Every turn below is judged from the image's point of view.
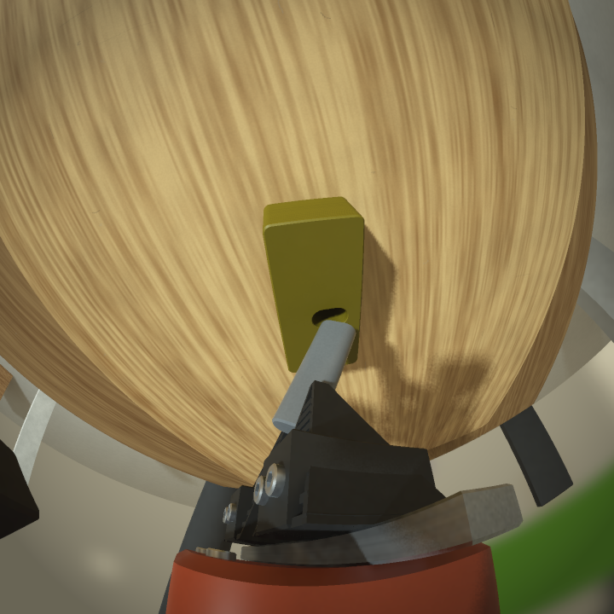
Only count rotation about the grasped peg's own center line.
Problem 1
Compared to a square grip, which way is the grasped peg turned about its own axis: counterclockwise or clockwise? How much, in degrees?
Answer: 26° counterclockwise
